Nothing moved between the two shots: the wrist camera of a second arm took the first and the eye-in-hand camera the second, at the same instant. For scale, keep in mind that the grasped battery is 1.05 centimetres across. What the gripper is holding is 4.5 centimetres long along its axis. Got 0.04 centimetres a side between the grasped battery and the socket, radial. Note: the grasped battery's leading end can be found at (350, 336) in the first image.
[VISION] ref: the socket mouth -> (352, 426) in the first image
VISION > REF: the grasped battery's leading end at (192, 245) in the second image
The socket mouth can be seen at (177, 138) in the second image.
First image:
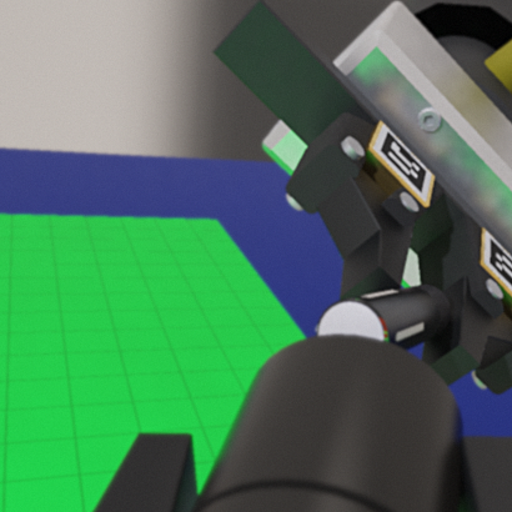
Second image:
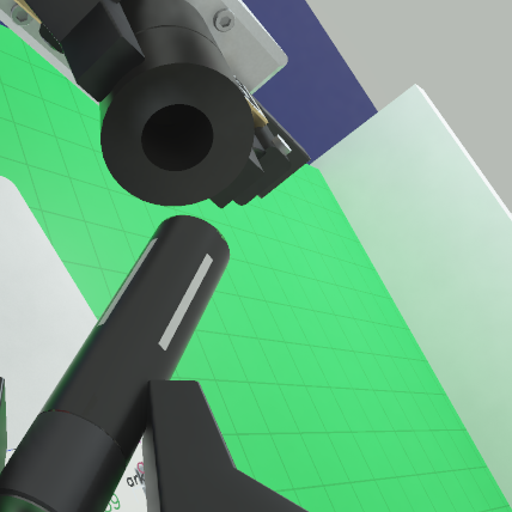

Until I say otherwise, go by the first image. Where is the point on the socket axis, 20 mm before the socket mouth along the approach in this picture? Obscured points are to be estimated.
(377, 327)
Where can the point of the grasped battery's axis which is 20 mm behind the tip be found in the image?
(390, 323)
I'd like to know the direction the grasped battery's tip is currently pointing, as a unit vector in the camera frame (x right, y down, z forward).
[-0.33, 0.03, -0.94]
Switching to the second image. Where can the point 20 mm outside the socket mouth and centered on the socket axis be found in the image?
(192, 196)
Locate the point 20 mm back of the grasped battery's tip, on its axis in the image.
(133, 349)
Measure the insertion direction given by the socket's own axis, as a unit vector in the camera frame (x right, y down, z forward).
[-0.01, -0.51, 0.86]
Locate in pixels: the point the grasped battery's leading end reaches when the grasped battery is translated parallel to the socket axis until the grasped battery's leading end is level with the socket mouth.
(175, 171)
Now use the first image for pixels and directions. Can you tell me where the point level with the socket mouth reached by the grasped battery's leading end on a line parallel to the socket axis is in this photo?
(316, 449)
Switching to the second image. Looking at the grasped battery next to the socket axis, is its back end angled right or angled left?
left
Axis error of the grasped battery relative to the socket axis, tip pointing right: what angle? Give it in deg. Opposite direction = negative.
28
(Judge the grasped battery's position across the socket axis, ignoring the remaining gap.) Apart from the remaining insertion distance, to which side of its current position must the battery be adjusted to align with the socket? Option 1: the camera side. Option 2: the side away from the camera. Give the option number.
1
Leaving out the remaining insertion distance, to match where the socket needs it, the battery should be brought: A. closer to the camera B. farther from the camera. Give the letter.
A
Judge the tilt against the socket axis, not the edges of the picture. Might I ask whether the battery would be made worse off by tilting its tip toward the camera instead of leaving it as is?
Yes
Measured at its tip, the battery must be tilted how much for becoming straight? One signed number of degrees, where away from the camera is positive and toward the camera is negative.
+3°
